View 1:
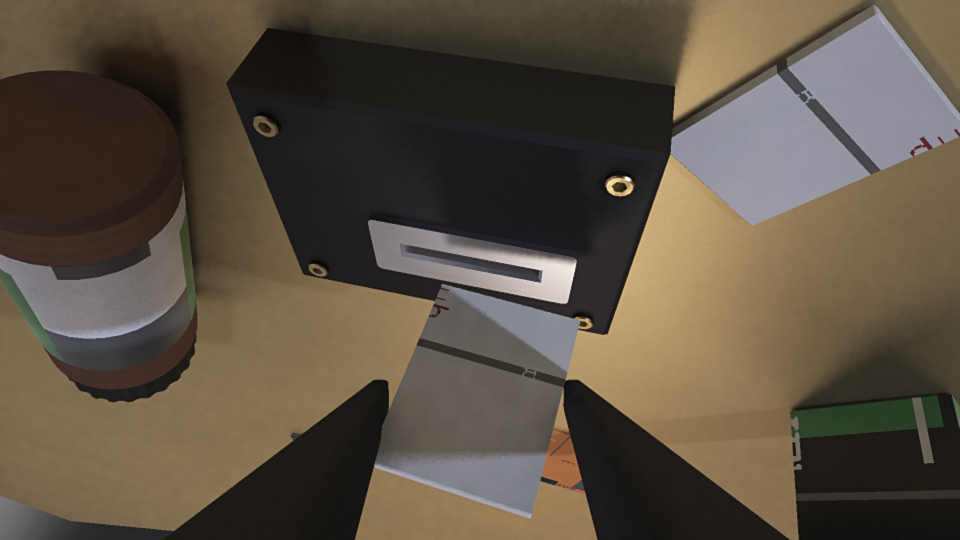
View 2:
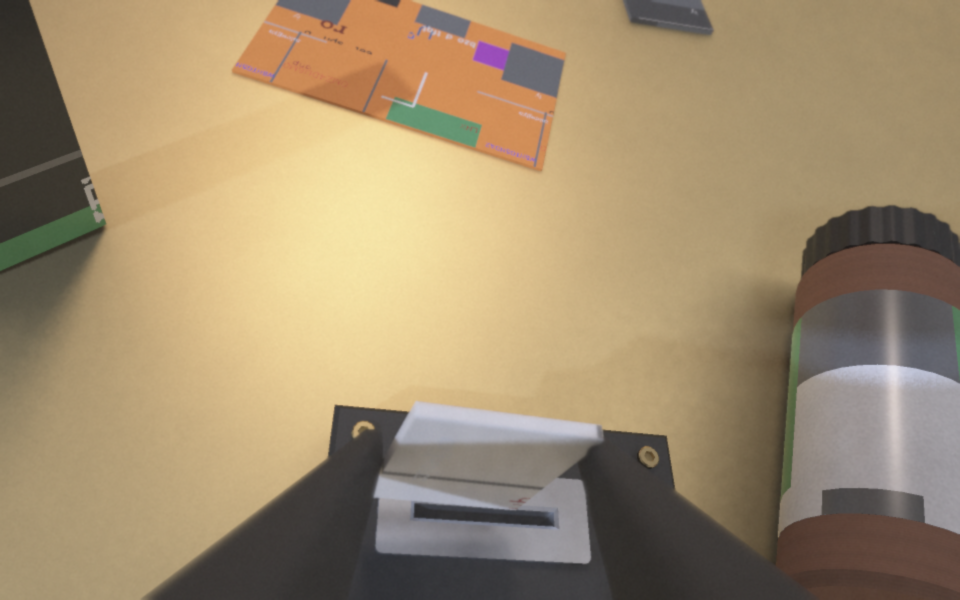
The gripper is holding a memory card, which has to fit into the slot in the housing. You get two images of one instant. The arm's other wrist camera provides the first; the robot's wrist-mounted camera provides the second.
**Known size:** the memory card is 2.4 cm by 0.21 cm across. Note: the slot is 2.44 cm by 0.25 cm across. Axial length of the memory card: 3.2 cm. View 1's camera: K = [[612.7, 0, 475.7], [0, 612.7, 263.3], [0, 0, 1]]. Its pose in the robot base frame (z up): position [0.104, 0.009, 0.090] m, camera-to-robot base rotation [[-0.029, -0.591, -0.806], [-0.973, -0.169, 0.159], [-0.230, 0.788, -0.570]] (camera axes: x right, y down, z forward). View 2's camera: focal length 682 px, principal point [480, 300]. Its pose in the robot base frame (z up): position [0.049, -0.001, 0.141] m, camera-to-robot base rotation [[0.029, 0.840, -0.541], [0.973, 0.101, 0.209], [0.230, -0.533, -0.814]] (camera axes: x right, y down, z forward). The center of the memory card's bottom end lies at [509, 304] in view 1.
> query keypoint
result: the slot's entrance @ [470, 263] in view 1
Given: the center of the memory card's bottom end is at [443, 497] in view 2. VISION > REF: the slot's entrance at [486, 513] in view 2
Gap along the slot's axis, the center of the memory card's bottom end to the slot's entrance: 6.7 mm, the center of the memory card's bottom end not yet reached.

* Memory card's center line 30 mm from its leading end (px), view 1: [452, 476]
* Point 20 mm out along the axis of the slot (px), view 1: [440, 362]
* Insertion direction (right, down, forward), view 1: [0.23, -0.79, 0.57]
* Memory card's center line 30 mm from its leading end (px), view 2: [507, 427]
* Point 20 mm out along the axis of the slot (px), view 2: [519, 475]
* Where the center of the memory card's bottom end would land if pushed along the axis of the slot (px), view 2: [436, 509]
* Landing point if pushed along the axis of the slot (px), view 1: [517, 272]
